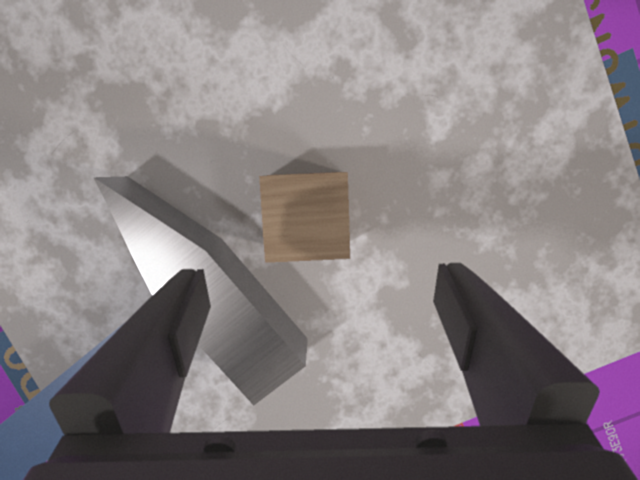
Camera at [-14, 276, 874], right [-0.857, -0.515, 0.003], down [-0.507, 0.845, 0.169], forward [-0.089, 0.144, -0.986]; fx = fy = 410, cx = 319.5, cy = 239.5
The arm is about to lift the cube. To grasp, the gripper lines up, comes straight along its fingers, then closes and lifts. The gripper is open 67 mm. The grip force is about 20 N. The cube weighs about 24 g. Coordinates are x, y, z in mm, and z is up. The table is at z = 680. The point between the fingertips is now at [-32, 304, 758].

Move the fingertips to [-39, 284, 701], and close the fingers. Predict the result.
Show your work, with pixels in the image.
Open fingertips: [279, 219] and [436, 215]
Their height above the table: 21 mm
Way in: a finger hits the cube at [276, 253].
Answer: A finger hits the cube on the way in.

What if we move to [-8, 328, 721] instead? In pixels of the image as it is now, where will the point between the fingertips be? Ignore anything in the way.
[236, 279]

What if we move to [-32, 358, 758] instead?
[232, 427]
